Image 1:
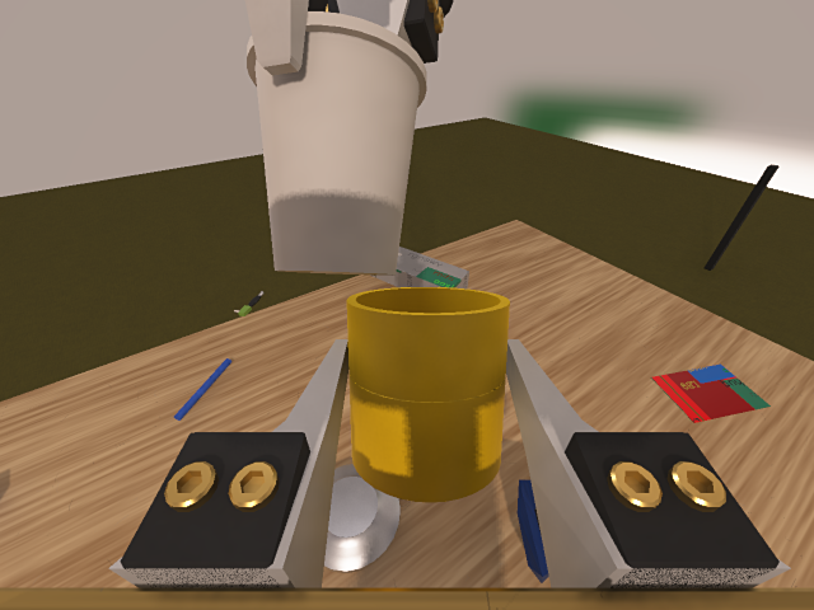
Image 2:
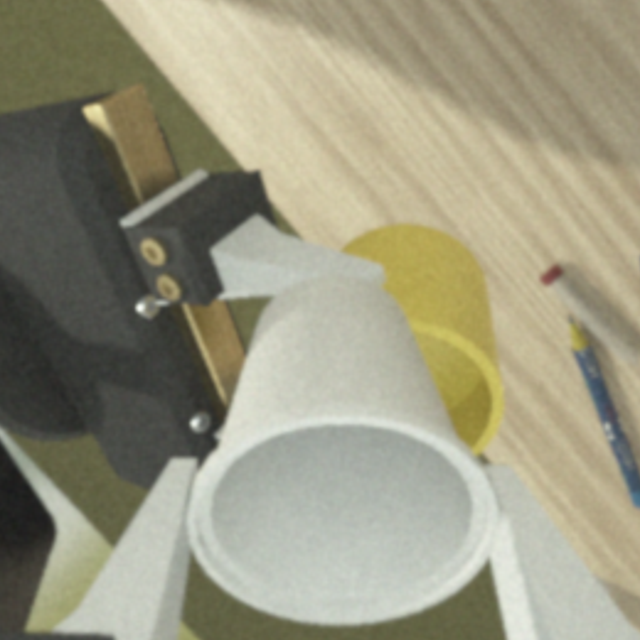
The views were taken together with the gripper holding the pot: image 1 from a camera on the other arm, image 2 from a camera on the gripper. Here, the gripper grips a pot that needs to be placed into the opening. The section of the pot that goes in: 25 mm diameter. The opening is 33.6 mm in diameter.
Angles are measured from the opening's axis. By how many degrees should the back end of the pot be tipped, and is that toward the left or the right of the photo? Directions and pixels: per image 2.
7°, toward the left.
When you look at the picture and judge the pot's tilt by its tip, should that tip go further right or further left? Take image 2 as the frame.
The tip should go further right.
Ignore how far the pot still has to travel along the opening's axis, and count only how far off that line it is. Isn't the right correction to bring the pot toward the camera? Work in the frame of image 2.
No
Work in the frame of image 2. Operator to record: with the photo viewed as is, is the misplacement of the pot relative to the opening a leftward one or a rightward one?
Leftward
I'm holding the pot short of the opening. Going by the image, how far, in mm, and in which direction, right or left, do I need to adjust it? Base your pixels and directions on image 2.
12.1 mm, right
